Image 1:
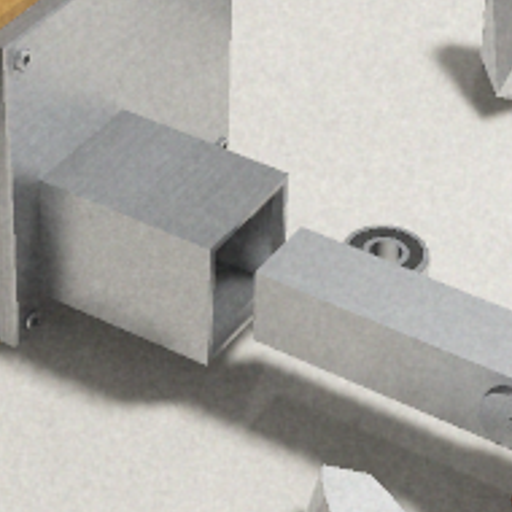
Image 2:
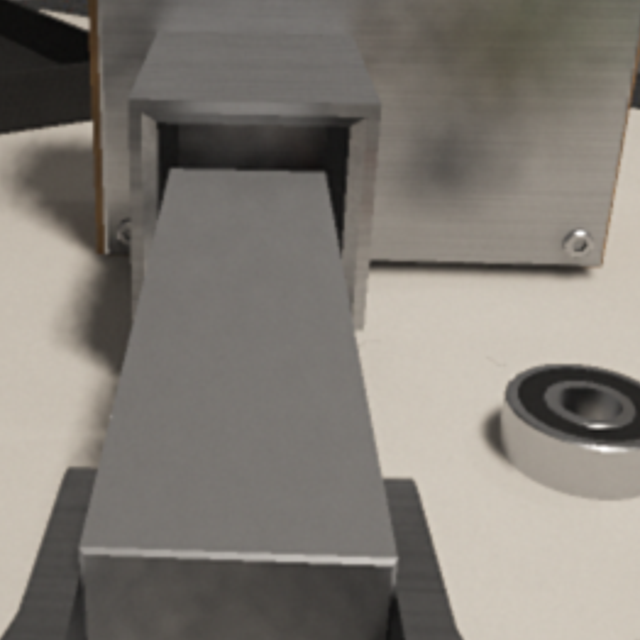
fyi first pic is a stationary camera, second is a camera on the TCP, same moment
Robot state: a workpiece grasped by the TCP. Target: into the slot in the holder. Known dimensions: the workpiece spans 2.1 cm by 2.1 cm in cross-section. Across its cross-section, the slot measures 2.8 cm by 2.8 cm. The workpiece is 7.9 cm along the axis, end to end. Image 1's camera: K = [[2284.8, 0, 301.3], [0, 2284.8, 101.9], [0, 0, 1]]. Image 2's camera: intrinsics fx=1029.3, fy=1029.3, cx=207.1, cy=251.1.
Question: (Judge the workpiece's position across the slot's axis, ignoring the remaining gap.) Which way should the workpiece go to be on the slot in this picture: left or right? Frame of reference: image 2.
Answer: right
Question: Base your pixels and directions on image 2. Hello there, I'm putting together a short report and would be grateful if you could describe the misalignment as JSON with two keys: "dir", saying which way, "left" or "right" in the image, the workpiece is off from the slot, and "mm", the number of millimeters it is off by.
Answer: {"dir": "left", "mm": 1}
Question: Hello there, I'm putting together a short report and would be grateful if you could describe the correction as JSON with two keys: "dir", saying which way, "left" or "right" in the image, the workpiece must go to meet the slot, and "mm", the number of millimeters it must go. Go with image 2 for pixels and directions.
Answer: {"dir": "right", "mm": 1}
